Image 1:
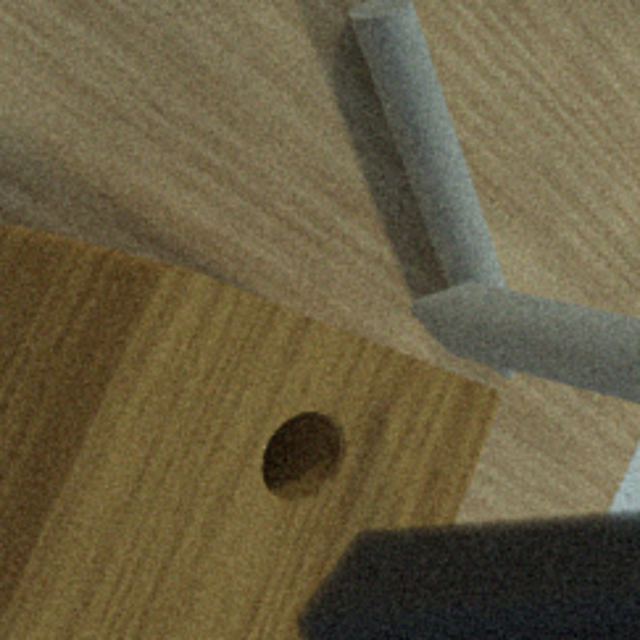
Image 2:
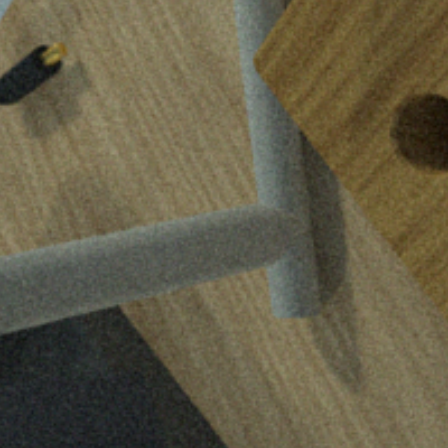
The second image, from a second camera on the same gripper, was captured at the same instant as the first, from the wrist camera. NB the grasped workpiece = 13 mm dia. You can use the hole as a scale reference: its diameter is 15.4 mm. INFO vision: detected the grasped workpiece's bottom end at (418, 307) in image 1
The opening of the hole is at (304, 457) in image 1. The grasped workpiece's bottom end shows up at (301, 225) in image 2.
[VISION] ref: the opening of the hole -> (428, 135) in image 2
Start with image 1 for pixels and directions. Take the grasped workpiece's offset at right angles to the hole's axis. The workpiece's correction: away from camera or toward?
Toward the camera.

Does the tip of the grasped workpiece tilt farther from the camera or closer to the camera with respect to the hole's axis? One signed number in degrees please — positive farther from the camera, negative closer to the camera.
0

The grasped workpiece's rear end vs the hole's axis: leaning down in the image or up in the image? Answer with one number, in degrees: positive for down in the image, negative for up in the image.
0
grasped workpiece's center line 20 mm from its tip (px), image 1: (503, 328)
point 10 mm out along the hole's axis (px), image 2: (393, 141)
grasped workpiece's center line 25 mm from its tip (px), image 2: (210, 246)
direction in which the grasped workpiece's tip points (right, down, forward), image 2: [0.87, -0.14, 0.47]
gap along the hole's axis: 9 mm
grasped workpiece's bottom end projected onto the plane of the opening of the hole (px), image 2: (331, 218)
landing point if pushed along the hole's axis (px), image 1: (383, 299)

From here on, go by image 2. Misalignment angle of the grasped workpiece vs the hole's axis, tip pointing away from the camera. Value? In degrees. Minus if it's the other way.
0
